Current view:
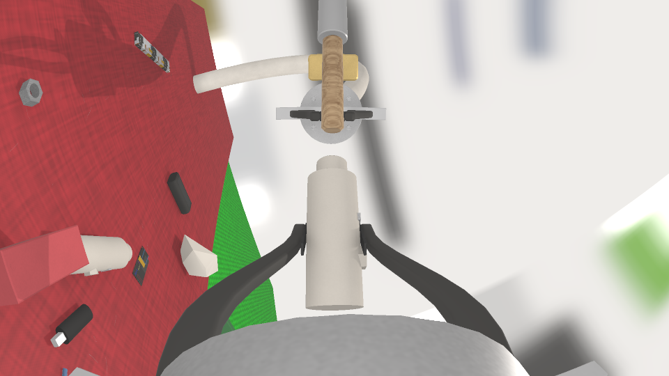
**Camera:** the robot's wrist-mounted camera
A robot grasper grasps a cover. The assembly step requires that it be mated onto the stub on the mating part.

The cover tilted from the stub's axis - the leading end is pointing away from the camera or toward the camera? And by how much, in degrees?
Away, 20.1°
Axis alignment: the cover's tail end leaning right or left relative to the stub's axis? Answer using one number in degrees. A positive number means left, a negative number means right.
-0.9
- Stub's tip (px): (332, 130)
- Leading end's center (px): (331, 163)
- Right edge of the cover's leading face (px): (346, 163)
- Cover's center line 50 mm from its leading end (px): (333, 253)
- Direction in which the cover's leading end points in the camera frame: [-0.02, -0.88, 0.48]
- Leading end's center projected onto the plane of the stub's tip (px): (331, 132)
